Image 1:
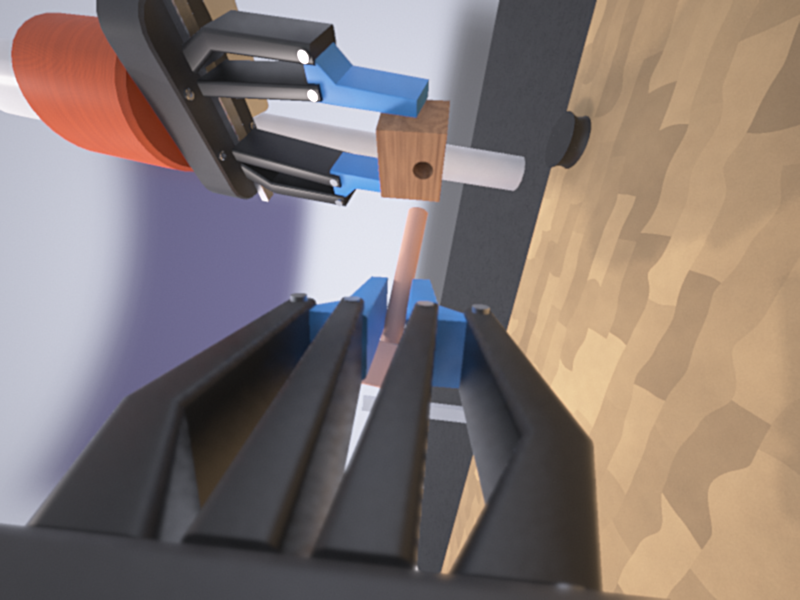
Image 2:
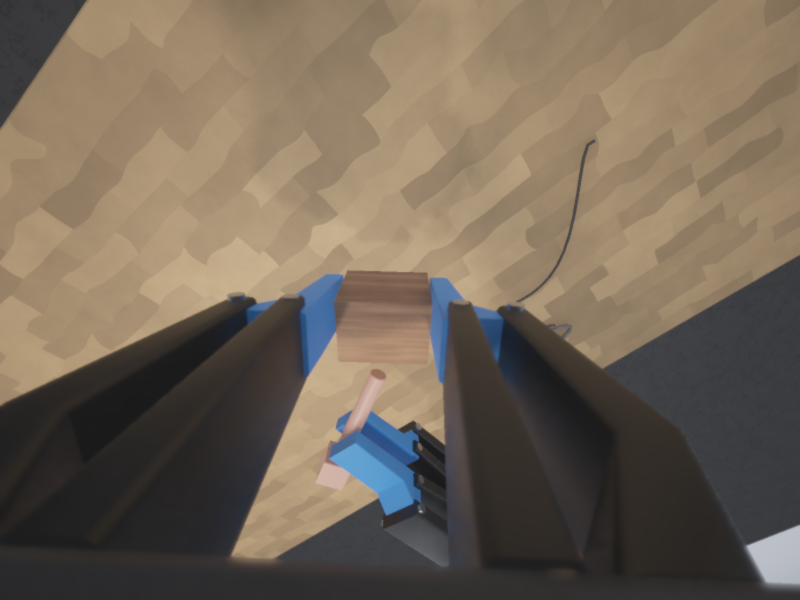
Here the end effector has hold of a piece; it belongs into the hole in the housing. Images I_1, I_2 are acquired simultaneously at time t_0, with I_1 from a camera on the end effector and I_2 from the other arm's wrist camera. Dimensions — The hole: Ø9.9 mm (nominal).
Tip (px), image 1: (418, 211)
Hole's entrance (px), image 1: (422, 170)
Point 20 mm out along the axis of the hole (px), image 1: (418, 199)
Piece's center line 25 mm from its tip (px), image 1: (407, 264)
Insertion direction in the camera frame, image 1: [0.13, -0.84, 0.52]
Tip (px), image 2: (378, 374)
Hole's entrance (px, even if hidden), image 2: (385, 334)
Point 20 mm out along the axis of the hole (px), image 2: (385, 367)
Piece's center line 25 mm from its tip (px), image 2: (361, 410)
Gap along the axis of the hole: 24 mm
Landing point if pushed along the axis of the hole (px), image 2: (378, 333)
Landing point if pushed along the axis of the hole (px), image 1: (423, 176)
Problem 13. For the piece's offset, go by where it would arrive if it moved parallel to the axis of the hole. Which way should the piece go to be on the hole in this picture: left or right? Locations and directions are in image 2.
right
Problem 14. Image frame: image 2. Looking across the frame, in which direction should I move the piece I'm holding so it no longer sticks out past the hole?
To the right.
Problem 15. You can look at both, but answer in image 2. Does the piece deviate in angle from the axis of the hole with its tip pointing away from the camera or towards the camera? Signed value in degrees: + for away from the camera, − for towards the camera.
+4
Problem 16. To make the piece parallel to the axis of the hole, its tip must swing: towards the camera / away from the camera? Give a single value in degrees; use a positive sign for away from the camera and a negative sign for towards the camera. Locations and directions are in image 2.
-4
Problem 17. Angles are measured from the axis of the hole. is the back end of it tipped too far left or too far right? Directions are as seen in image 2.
left
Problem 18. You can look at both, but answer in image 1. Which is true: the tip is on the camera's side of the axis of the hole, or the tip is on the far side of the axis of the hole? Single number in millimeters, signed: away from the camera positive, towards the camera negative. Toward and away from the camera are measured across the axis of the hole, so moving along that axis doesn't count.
+3
